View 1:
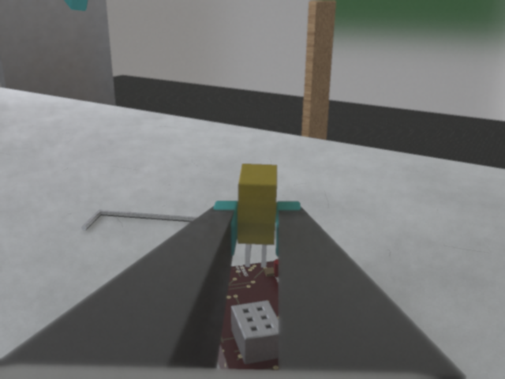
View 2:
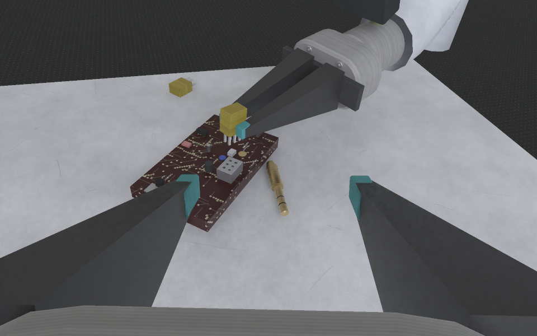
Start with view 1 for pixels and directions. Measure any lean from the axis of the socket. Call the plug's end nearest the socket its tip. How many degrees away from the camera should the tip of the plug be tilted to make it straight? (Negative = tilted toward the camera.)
-2.7°

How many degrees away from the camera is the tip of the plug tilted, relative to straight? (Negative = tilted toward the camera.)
2.7°

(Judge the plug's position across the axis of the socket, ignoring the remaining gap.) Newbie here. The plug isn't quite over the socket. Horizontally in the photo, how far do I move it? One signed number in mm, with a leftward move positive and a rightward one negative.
-0.8 mm

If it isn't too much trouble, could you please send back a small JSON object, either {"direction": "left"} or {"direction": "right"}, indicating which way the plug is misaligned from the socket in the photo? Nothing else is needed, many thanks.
{"direction": "left"}

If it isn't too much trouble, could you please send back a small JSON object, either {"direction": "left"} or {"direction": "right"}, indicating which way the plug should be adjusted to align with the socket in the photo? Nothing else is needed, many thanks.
{"direction": "right"}

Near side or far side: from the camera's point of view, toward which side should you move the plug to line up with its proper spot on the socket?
Far side

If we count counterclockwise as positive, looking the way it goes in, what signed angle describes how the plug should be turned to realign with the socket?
18.5°
